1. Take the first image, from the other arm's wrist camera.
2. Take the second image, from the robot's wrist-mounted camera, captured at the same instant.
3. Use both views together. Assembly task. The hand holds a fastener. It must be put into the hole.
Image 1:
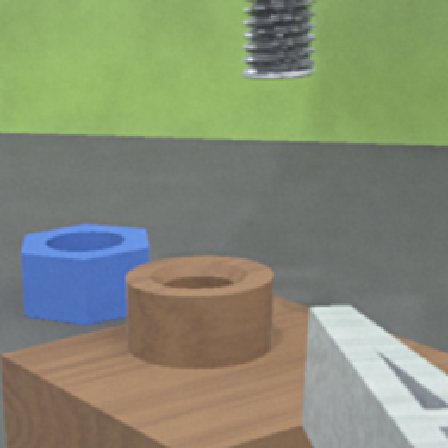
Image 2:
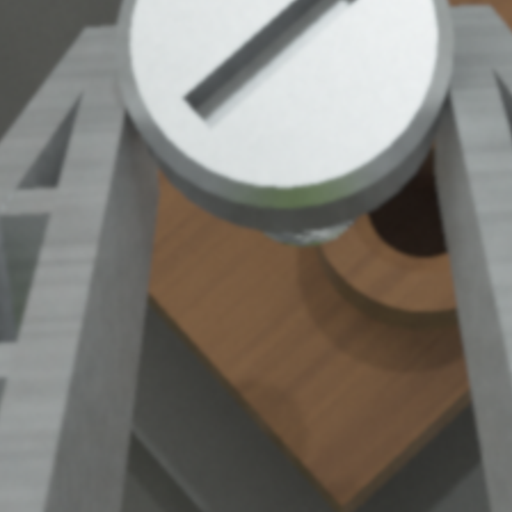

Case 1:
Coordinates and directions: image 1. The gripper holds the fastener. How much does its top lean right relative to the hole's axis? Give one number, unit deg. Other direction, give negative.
0

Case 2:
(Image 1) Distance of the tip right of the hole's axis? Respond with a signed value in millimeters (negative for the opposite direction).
12.7

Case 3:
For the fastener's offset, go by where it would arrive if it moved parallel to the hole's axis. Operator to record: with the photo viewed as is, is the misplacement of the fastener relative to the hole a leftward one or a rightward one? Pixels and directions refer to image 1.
Rightward

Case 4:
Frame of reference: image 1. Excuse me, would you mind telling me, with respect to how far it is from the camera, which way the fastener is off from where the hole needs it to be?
Too far from the camera

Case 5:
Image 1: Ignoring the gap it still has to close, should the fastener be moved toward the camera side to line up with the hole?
Yes

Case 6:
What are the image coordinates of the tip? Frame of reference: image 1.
x=278, y=75

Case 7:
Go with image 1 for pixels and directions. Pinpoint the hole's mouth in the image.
x=198, y=275

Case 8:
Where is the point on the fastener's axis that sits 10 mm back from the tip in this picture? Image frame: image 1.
x=279, y=11

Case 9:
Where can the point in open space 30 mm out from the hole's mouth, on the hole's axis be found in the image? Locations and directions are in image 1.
x=198, y=97

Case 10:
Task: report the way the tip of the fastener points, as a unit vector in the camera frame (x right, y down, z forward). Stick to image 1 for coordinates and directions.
[0.07, 0.93, 0.36]

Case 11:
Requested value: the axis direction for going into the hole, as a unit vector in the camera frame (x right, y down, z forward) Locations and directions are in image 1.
[0.07, 0.92, 0.38]

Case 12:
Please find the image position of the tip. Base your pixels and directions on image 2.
x=302, y=185

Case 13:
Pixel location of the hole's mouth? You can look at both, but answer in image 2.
x=424, y=197

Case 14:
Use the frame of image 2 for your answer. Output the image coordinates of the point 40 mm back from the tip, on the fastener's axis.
x=285, y=55

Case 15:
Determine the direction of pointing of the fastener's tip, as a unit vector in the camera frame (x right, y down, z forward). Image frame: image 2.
[0.04, 0.24, 0.97]

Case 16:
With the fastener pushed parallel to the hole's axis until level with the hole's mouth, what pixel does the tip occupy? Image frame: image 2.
x=310, y=255

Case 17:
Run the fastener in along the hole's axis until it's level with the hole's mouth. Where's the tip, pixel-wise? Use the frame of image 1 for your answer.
x=274, y=265

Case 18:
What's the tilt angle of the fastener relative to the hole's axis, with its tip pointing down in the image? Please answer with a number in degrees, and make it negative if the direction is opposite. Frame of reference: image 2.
-1

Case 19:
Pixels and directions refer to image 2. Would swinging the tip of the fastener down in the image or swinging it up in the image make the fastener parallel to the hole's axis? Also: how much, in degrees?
Down, 1°
